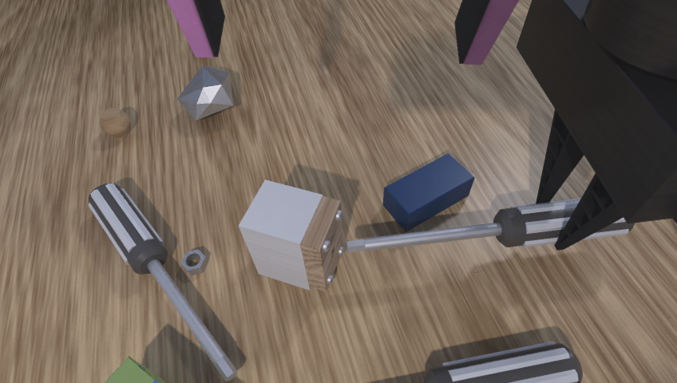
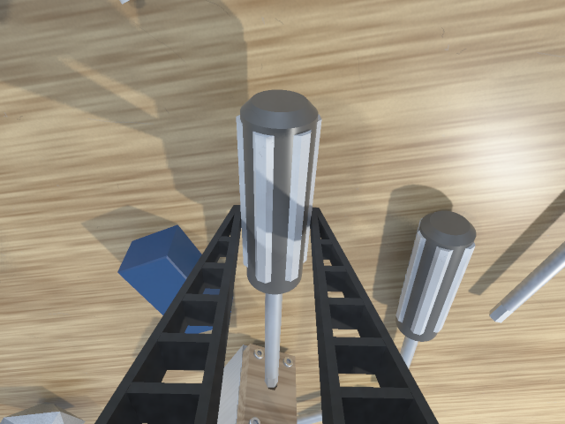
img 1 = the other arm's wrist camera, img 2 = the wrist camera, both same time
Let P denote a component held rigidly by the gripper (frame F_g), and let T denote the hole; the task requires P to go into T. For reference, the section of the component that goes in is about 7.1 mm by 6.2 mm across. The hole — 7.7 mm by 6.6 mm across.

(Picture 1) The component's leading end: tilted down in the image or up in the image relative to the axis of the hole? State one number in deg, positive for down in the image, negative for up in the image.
23
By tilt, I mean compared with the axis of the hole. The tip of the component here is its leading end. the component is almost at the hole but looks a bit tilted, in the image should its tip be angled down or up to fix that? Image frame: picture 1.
its tip should be angled up.
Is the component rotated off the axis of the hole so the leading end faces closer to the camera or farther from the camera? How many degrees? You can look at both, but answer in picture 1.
Closer, 12°
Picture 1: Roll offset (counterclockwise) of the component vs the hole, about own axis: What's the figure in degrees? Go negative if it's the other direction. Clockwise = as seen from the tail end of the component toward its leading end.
0
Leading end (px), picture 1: [346, 247]
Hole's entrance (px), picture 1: [333, 251]
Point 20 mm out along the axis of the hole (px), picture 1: [368, 261]
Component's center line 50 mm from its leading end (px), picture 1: [437, 236]
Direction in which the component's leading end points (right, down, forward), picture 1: [-0.99, 0.12, -0.02]
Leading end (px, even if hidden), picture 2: [271, 381]
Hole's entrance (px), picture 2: [271, 383]
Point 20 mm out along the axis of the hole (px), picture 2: [289, 367]
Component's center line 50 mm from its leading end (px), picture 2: [272, 327]
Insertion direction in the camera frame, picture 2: [-0.47, 0.69, 0.55]
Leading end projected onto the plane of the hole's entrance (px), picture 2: [266, 386]
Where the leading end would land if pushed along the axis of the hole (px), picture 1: [335, 244]
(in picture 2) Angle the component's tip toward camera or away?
toward
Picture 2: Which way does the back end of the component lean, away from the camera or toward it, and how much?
Toward the camera, 18 degrees.
